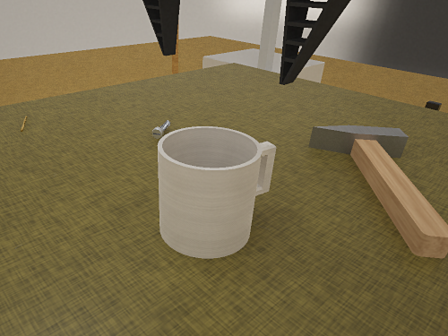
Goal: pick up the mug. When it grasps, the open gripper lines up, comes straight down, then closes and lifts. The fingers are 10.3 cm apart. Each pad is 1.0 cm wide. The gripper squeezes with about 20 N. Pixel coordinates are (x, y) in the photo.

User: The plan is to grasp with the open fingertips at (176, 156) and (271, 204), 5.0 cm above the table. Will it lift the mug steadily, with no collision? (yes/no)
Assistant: yes
